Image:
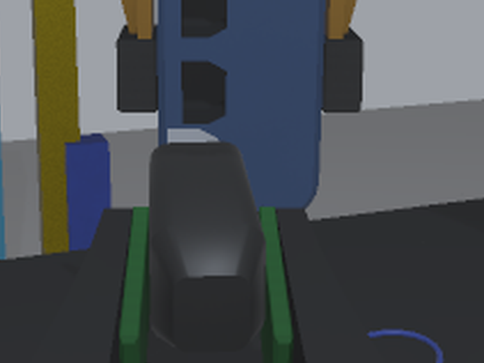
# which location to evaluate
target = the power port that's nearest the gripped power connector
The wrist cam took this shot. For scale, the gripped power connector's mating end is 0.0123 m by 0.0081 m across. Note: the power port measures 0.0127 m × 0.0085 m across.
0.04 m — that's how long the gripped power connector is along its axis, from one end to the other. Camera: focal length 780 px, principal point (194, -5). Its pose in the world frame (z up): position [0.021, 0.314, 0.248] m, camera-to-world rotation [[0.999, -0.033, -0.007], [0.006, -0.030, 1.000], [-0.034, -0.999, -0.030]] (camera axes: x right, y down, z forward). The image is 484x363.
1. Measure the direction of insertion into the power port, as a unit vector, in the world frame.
[0.00, 0.98, 0.18]
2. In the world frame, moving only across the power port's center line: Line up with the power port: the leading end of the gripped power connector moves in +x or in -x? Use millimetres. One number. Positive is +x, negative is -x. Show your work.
Move right ≈ 2.1 mm, along [1.00, 0.00, -0.02]
Move away from the camera ≈ -3.2 mm, along [-0.02, 0.18, -0.98]
x: 2.1 × 1.0 + -3.2 × -0.02 = 2.2 mm
=> 2.2
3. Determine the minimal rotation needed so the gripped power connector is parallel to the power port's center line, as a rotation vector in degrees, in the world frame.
[0, 1, -3]
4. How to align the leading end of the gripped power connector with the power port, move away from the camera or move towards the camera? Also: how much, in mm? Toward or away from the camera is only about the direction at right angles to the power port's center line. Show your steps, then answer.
Tip at (192, 163), power port at (204, 93)
Gap along the axis ≈ 24.9 mm
Pushed straight in, it lands at (193, 109)
Its miss has a component of 16.2 px away from the camera
Scale that way ≈ 4.98 px/mm
Offset = 16.2 / 4.98 = 3.3 mm
=> 3.3 mm towards
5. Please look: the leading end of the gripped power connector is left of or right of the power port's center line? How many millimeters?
2.1 mm left
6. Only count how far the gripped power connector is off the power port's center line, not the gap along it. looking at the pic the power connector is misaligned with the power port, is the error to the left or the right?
to the left
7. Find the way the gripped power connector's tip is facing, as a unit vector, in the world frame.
[-0.05, 0.98, 0.17]
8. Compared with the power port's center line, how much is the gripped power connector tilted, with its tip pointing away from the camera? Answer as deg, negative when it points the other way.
0
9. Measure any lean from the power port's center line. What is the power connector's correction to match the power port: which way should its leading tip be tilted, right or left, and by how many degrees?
Right, 3 degrees
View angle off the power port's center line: 19°
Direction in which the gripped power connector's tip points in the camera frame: [-0.05, -0.20, 0.98]
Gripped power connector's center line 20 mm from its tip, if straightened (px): (192, 225)
